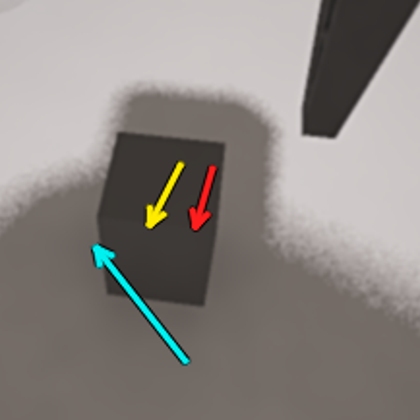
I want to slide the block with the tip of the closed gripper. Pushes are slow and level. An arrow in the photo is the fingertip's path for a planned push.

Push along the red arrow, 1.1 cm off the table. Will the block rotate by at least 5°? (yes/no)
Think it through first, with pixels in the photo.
The push goes from [212, 168] to [195, 227].
In the photo, it goes mostly down.
The center of mass is at [162, 223]. Projected to the push's height, it's at [162, 241].
The push's line passes right of the center of mass.
Pushing down, right of the center of mass, turns it clockwise.
Answer: yes
